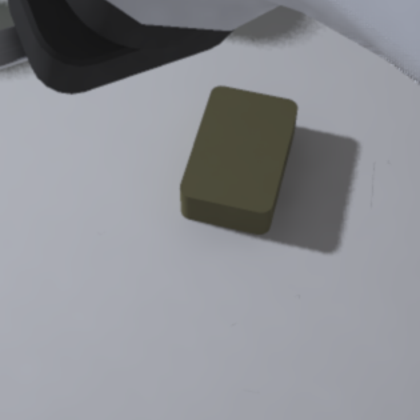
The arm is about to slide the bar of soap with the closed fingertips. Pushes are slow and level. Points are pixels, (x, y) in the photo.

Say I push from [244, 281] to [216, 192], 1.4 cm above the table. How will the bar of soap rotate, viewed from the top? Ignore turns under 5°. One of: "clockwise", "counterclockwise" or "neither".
clockwise
